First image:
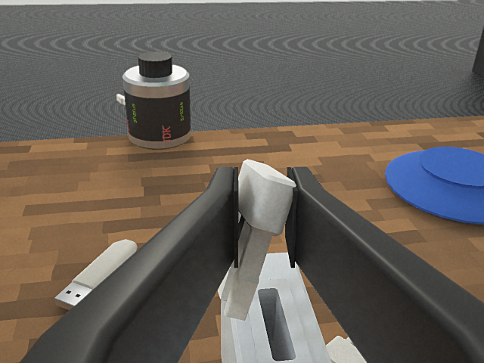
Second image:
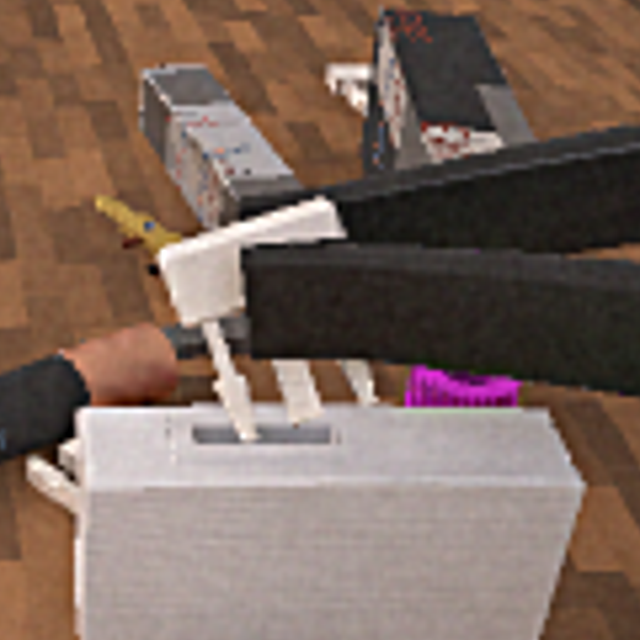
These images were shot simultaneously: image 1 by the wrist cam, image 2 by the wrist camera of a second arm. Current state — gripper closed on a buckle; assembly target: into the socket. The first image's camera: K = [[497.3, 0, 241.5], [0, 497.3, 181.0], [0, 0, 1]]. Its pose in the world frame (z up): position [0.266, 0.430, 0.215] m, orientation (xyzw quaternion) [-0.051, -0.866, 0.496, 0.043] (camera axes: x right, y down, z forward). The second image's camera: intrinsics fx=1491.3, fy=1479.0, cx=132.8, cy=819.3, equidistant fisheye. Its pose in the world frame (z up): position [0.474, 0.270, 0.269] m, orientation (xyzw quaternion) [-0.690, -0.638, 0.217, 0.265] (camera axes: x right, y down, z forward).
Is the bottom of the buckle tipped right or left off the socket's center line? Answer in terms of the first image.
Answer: Left

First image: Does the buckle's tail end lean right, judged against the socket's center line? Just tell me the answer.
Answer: Yes

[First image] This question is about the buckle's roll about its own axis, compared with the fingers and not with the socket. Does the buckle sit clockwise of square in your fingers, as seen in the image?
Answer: No

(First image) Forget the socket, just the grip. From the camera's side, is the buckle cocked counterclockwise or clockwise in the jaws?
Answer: counterclockwise

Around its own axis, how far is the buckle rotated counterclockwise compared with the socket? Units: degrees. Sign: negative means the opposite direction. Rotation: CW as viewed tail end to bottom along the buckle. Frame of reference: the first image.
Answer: -1

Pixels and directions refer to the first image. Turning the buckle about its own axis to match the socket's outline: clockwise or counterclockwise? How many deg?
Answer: 1 degree counterclockwise

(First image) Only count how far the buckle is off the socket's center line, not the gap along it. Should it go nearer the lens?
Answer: No

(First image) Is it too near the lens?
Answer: Yes

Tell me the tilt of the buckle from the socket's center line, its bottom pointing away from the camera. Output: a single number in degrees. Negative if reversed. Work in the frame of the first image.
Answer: -24

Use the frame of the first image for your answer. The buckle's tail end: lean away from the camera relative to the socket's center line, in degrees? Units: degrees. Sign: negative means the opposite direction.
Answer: 24
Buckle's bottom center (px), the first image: (228, 298)
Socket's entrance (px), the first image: (275, 321)
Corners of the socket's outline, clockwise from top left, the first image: (256, 289), (277, 287), (296, 359), (273, 361)
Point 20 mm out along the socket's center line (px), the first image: (279, 270)
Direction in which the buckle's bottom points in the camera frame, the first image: [-0.29, 0.95, 0.12]
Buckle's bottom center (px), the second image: (307, 417)
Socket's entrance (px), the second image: (266, 434)
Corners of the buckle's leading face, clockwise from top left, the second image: (239, 434), (370, 393), (375, 401), (242, 443)
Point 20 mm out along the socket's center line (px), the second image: (276, 348)
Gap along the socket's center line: 0.0143 m
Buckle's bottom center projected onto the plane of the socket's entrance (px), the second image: (298, 479)
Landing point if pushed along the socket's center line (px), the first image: (227, 335)

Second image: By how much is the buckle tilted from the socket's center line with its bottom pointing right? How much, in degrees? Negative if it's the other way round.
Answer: 24

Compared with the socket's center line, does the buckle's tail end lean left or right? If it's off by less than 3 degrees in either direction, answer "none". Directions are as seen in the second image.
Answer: Left
